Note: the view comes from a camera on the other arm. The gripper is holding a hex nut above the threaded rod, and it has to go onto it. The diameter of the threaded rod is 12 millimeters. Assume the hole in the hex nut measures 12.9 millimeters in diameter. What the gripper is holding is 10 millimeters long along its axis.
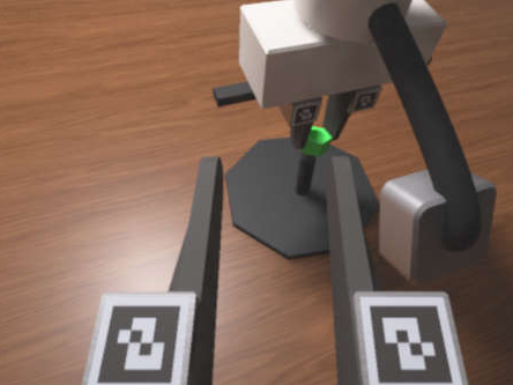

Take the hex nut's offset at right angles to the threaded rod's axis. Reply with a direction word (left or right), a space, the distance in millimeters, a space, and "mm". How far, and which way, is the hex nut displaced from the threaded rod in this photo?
right 1.7 mm
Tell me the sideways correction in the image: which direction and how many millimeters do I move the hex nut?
Left, 1.7 mm
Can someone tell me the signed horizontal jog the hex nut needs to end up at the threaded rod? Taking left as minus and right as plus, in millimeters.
-1.7 mm
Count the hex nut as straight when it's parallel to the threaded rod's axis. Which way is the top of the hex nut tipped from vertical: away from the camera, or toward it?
away
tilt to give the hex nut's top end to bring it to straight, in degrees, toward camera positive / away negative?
+11.6°
